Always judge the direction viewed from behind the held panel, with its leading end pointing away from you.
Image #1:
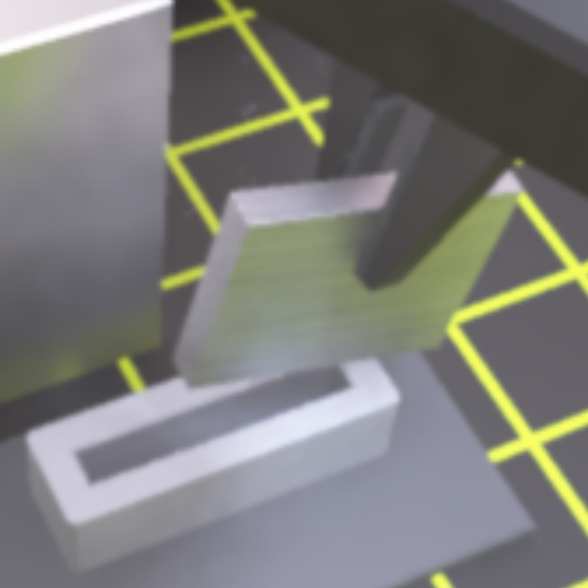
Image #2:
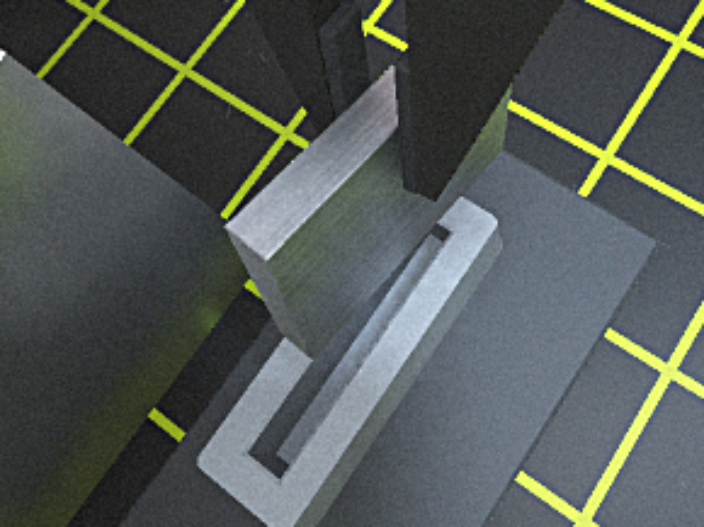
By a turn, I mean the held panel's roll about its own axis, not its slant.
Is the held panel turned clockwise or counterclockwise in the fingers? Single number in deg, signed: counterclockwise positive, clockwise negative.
-8
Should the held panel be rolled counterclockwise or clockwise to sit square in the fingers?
counterclockwise
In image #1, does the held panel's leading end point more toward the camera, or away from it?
away
